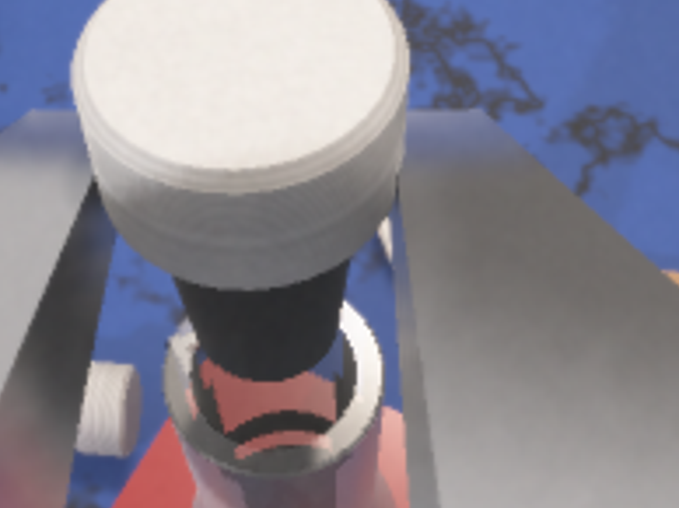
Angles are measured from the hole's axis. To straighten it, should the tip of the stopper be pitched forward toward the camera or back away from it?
The tip should be pitched back away from the camera.

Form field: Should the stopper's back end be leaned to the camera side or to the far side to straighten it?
The back end should be leaned 3° to the camera side.
